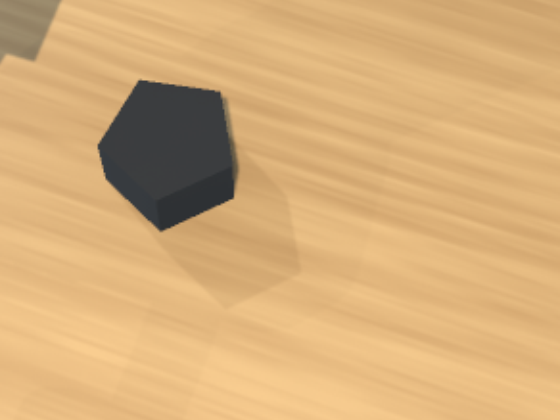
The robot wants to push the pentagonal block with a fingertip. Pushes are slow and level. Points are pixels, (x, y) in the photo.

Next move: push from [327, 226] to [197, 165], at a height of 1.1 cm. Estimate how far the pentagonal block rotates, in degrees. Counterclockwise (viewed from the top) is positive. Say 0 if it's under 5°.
0
